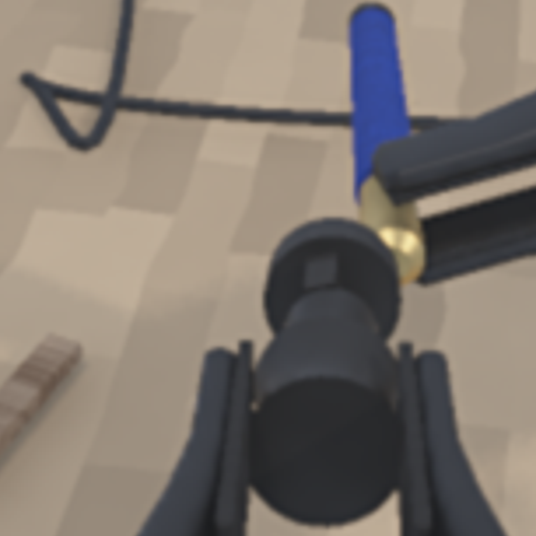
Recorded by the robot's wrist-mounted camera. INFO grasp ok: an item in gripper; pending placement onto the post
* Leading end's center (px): (333, 280)
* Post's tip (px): (393, 264)
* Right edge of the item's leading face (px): (400, 277)
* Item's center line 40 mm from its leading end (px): (326, 410)
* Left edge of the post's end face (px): (375, 264)
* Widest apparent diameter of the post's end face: 36 px
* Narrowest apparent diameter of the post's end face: 33 px
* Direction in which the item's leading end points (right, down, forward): [0.01, -0.22, 0.98]
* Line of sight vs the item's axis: 21 degrees
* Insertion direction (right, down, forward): [-0.01, -0.29, 0.96]
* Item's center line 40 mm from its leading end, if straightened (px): (333, 435)

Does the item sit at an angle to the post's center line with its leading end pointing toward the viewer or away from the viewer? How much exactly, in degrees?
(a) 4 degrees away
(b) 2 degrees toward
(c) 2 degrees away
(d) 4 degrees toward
a

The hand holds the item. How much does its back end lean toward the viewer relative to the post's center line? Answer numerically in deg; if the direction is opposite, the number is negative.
4

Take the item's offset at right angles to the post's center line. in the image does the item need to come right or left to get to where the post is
right

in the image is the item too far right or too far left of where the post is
too far left

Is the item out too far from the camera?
No

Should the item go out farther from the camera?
Yes
